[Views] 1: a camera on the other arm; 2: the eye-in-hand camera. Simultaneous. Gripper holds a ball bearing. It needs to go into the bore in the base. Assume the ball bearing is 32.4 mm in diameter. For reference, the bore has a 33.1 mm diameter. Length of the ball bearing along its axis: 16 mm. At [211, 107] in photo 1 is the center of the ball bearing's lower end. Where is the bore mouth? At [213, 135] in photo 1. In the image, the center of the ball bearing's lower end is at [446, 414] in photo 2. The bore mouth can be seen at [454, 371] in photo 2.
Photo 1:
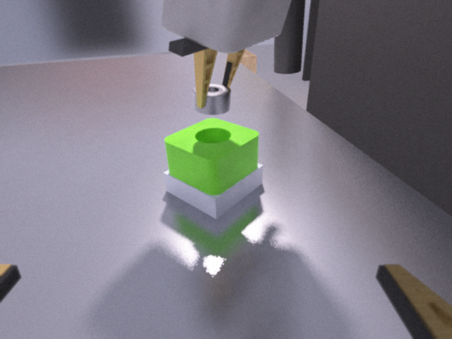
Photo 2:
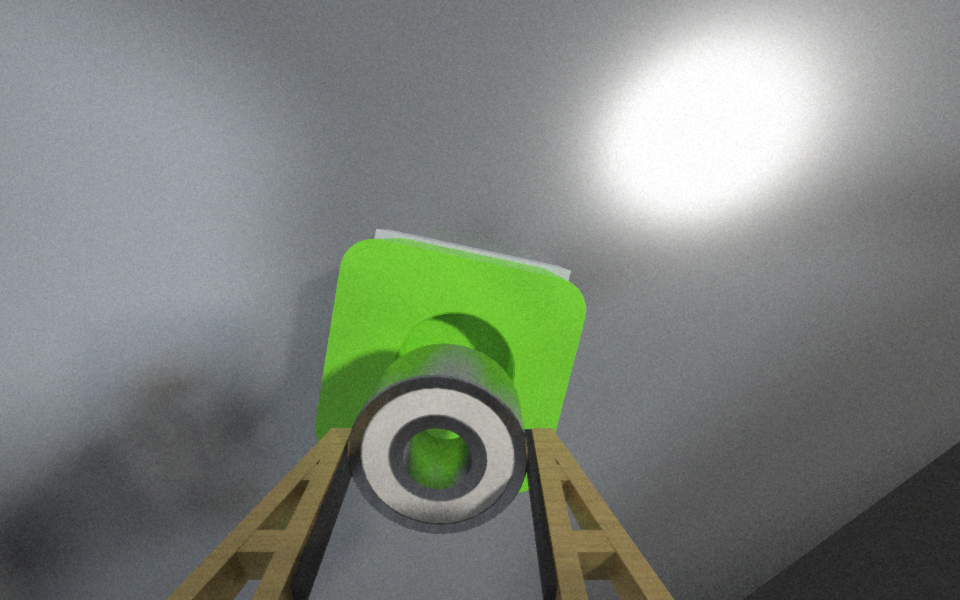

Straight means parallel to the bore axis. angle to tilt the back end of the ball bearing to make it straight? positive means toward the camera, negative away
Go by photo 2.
+4.2°
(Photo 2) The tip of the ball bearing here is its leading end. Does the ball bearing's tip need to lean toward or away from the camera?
It needs to lean away from the camera.
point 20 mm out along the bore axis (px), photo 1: [211, 114]
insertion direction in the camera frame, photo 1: [0.02, 0.85, 0.53]
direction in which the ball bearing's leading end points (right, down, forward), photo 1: [-0.04, 0.83, 0.56]
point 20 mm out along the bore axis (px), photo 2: [448, 399]
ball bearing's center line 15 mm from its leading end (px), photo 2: [438, 456]
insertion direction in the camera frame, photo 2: [0.01, -0.16, 0.99]
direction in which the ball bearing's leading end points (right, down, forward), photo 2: [0.01, -0.23, 0.97]
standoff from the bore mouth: 26.9 mm
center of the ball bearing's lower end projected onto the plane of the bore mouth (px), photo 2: [454, 372]
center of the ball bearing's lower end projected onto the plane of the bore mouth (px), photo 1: [213, 135]
